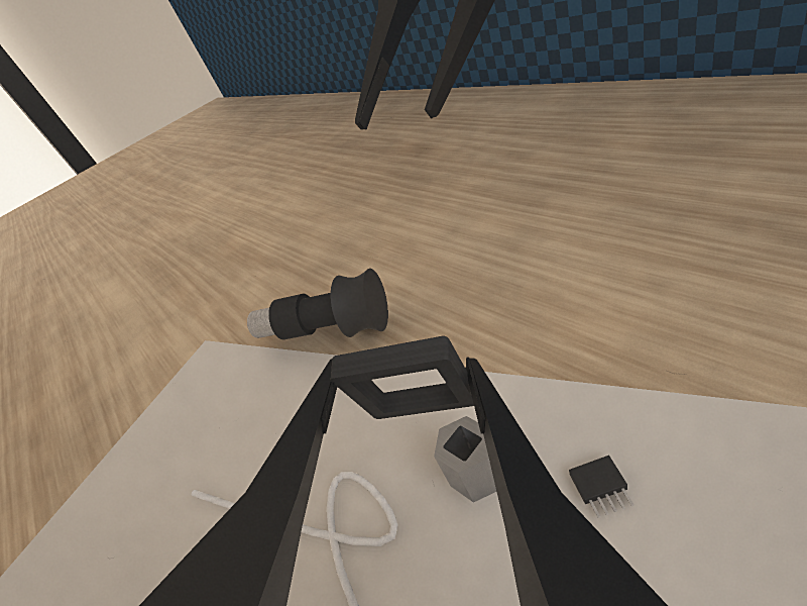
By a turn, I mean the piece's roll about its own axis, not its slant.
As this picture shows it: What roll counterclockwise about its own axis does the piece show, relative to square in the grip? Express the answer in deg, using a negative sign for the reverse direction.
20
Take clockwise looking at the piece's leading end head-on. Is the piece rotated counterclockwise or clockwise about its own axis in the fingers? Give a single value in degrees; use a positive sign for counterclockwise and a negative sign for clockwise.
-20
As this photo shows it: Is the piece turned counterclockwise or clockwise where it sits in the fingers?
Counterclockwise
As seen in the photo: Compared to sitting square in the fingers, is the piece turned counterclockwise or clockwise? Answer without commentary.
Counterclockwise
